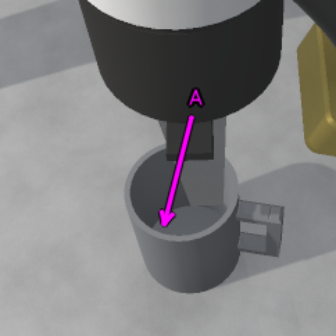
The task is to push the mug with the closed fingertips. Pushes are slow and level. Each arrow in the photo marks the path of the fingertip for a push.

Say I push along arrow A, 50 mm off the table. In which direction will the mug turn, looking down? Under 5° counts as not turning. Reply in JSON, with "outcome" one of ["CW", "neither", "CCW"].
{"outcome": "CCW"}
